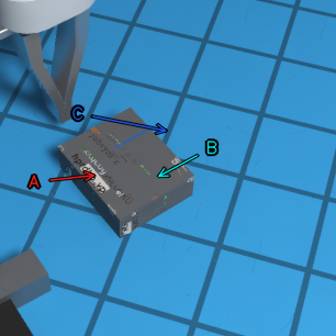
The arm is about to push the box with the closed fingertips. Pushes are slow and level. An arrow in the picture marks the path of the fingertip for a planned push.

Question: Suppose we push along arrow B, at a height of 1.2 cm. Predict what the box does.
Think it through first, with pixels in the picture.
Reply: The push goes from (197, 155) to (158, 176).
In the picture, it goes mostly left.
The center of mass is at (125, 171).
The push's line passes below the center of mass.
Pushing left, below the center of mass, turns it clockwise.
Answer: It slides, and turns clockwise by about 10° (seen from above).
